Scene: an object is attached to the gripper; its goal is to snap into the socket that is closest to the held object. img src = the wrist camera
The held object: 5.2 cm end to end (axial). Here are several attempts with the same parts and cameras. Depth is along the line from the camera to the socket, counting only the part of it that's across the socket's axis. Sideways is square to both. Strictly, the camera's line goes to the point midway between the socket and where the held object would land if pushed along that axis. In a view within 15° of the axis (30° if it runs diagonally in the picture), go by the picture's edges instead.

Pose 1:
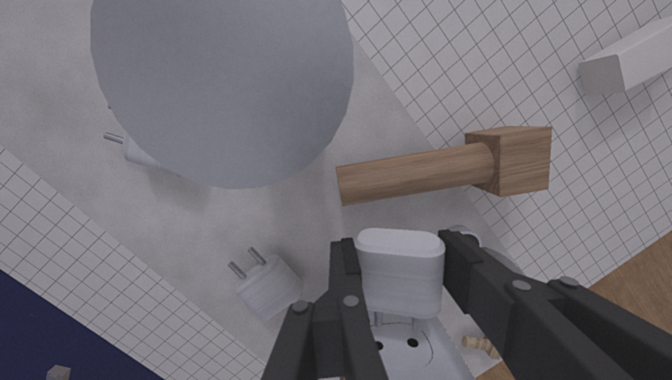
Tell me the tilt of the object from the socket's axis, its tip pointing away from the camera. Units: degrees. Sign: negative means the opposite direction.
2

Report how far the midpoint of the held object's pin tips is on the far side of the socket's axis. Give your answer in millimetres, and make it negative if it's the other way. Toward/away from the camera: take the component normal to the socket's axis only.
-2
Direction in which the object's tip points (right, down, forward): [0.06, 0.96, 0.28]

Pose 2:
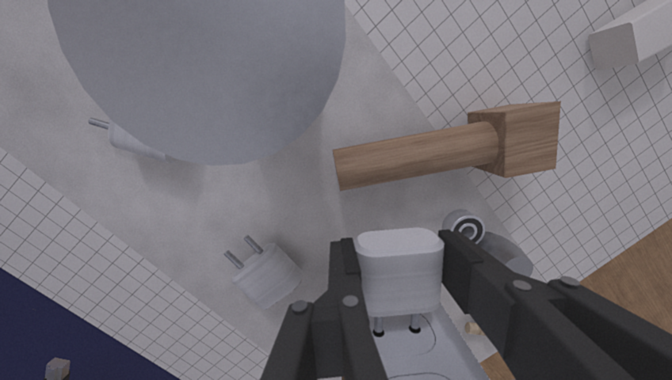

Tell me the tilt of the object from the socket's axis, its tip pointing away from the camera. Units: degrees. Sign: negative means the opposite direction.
0

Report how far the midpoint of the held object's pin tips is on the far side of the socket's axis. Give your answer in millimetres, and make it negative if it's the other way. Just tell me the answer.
0
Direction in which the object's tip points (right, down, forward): [0.06, 0.96, 0.28]

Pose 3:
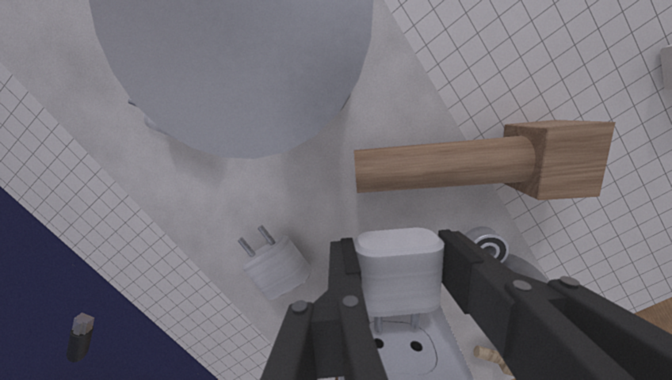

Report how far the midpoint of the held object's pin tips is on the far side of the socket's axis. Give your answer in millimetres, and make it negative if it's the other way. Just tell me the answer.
6
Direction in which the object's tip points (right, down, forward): [0.06, 0.96, 0.28]

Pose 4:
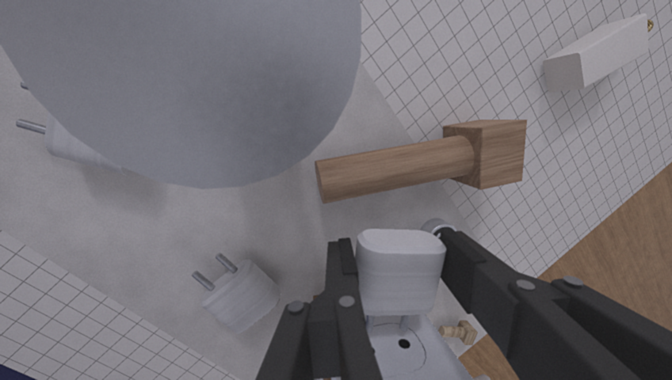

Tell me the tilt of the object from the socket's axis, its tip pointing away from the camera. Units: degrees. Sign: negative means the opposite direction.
-3

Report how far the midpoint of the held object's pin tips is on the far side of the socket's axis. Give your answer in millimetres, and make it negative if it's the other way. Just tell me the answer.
3
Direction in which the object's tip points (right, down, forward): [-0.09, 0.96, 0.25]

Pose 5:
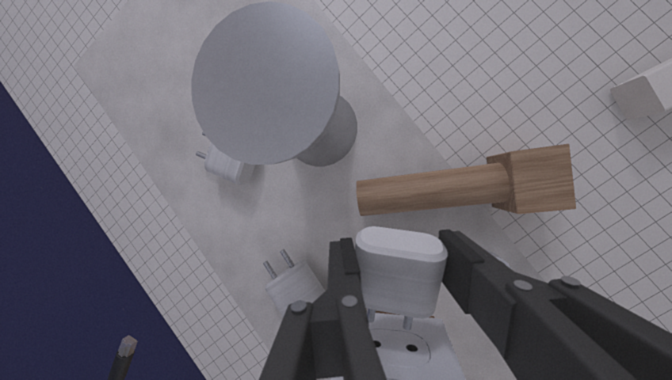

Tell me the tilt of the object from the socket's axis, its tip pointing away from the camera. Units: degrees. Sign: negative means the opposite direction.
17

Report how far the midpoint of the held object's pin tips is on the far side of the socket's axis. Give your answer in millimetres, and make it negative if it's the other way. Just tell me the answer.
-2
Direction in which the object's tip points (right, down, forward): [-0.04, 0.93, 0.35]

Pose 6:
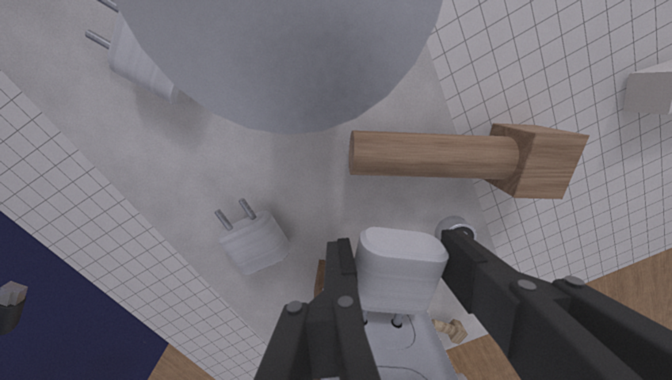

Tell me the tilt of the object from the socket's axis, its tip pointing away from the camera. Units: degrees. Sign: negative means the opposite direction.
0

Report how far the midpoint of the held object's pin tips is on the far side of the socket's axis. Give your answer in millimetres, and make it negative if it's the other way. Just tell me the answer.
0
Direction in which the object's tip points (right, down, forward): [-0.16, 0.91, 0.37]

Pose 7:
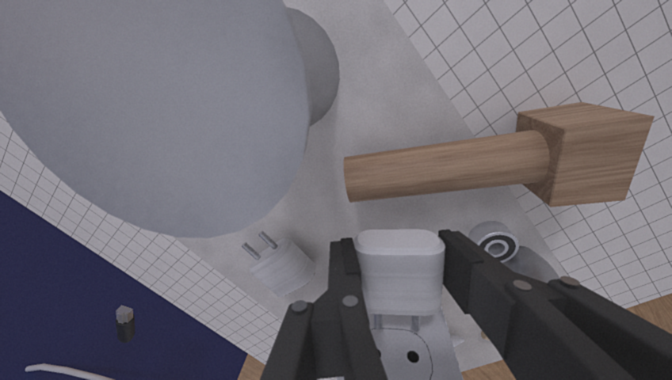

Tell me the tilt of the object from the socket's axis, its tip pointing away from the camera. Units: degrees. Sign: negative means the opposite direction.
-10

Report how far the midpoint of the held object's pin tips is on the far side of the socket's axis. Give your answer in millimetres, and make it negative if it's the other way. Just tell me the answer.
7
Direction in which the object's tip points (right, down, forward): [0.06, 0.96, 0.28]

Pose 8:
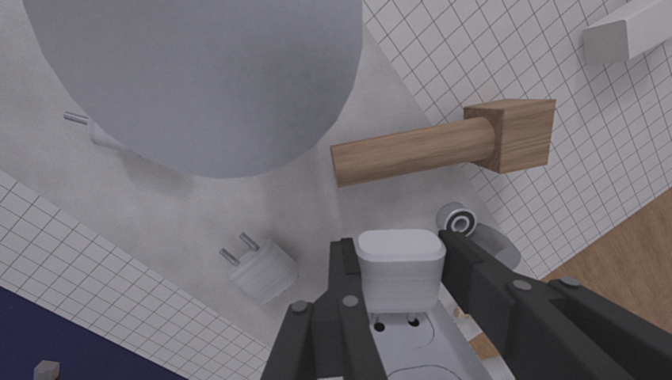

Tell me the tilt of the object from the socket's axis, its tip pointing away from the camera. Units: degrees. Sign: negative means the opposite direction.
5

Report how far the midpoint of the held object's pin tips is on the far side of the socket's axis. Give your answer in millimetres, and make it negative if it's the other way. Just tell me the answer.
1
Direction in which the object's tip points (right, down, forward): [0.04, 0.90, 0.43]
